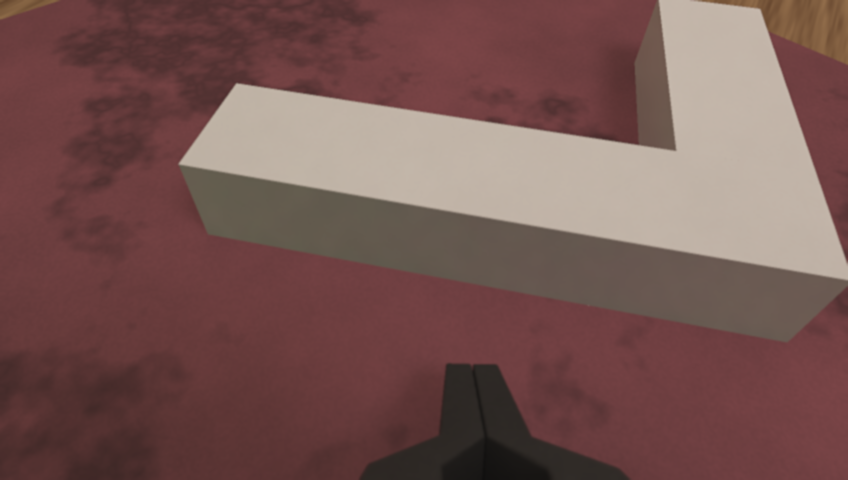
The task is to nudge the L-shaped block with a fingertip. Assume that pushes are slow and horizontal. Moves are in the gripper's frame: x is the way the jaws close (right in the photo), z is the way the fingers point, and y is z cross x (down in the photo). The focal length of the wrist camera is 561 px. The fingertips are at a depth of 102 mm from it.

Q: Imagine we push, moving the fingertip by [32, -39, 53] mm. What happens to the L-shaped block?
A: It slides along with almost no turn.
